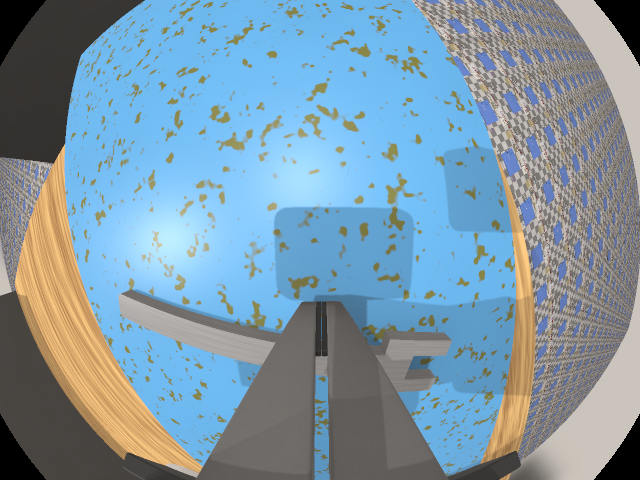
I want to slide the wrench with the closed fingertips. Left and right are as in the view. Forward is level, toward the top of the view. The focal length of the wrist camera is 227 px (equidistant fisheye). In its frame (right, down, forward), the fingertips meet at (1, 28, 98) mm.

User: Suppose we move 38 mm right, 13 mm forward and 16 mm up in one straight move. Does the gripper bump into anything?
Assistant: No
